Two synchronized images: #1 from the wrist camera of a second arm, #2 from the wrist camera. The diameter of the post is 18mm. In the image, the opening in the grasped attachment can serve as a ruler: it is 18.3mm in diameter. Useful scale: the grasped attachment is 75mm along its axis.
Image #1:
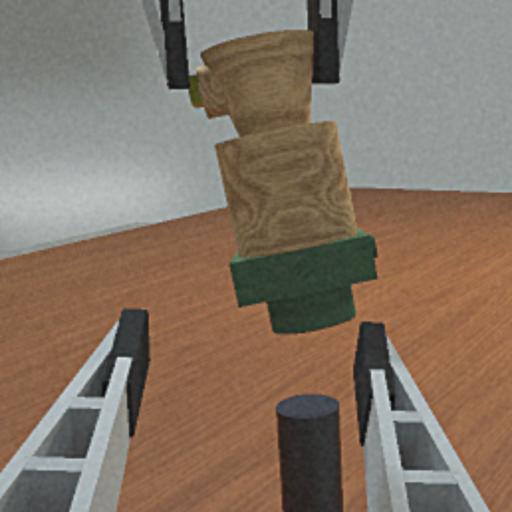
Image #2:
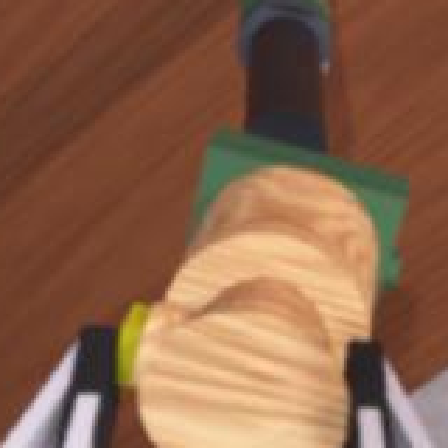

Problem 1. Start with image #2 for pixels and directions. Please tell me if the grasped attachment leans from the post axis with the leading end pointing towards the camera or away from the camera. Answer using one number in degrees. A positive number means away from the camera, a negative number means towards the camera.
8
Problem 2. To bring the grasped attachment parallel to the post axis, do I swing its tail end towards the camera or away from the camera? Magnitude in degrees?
Away, 8°
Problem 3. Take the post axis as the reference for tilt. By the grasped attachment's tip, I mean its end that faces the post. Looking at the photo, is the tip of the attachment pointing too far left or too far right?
It's pointing too far right.
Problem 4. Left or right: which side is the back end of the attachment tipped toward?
Left
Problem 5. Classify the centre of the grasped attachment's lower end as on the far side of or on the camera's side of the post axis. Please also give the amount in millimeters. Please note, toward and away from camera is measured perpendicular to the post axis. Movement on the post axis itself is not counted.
0 mm
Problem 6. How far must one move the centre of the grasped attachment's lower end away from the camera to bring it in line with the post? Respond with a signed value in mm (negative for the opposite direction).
0
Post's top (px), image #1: [307, 405]
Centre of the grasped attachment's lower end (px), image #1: [314, 323]
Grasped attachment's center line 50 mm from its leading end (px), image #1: [276, 140]
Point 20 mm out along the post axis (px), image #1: [304, 338]
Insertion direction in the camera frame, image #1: [0.03, 0.96, 0.28]
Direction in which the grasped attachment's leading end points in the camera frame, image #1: [0.19, 0.97, 0.18]
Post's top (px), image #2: [285, 148]
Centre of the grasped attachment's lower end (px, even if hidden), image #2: [301, 207]
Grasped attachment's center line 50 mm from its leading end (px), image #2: [267, 325]
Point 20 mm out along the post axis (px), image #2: [285, 195]
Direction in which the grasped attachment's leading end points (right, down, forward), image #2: [0.06, -0.47, 0.88]
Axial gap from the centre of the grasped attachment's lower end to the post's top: 24 mm
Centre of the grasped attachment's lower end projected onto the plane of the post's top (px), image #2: [299, 149]
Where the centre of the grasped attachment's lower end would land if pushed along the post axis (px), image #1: [318, 404]
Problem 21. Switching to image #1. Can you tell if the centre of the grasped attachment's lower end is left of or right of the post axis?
Right
